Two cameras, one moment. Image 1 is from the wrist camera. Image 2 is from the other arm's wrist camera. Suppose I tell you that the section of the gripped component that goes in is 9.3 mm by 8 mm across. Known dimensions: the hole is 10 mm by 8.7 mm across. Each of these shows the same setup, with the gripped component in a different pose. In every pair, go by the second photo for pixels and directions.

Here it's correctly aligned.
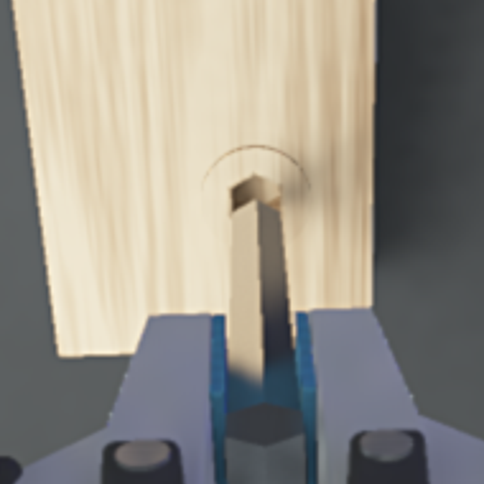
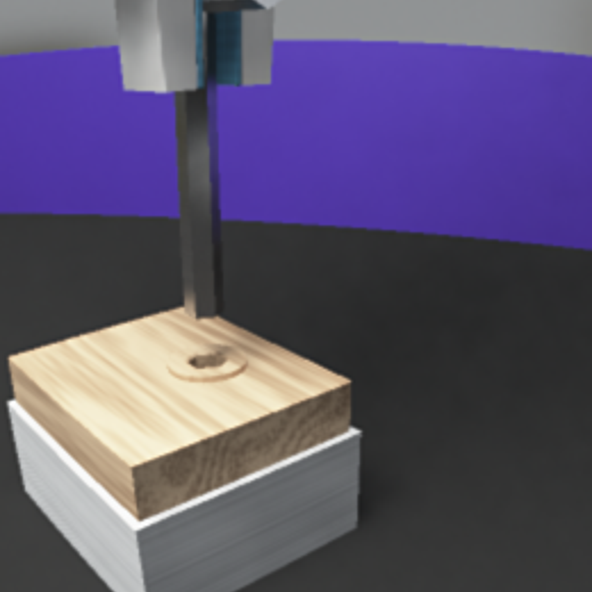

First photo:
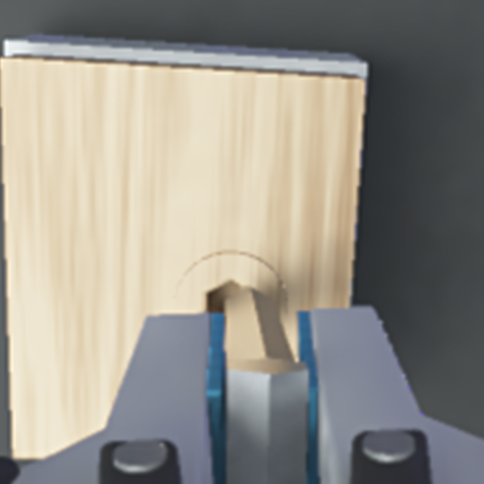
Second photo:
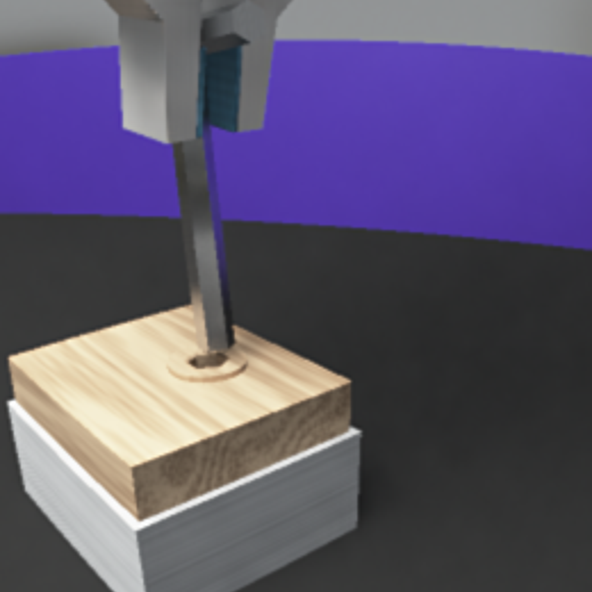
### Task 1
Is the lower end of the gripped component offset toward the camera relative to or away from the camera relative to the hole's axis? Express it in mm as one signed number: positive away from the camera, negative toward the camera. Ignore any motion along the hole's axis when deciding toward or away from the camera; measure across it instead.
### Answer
1.6
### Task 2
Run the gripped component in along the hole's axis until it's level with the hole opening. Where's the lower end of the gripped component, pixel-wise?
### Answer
(217,356)
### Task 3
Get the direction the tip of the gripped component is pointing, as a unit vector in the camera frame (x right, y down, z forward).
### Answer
[0.09, 0.94, 0.33]
